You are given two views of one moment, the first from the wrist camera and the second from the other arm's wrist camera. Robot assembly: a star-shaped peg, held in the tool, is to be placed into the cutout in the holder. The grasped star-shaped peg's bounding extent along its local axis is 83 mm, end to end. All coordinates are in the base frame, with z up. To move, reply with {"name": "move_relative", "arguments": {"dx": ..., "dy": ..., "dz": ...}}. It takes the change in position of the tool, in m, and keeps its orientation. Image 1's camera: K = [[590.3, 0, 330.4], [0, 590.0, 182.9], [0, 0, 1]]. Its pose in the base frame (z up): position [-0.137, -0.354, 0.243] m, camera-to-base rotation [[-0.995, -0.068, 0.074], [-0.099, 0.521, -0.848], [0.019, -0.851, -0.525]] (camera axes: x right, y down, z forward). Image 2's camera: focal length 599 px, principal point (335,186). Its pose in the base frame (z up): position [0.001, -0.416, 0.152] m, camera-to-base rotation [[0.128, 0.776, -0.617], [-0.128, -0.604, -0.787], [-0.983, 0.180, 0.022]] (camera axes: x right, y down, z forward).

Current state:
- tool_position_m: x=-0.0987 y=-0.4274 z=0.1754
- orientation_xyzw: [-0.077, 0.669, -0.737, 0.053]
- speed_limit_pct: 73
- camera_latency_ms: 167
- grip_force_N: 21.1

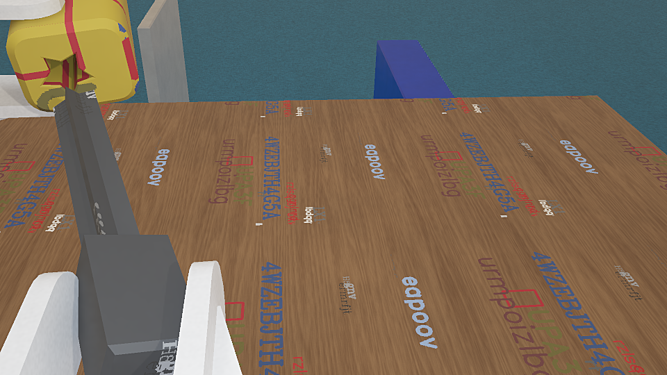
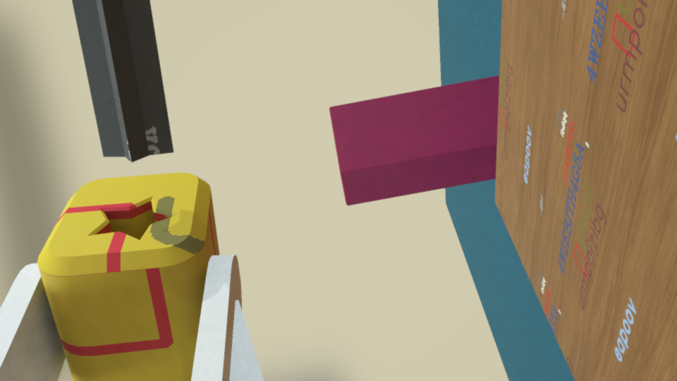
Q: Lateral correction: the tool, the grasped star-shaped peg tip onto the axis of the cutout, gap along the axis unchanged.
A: {"name": "move_relative", "arguments": {"dx": 0.0018, "dy": 0.0013, "dz": 0.0027}}
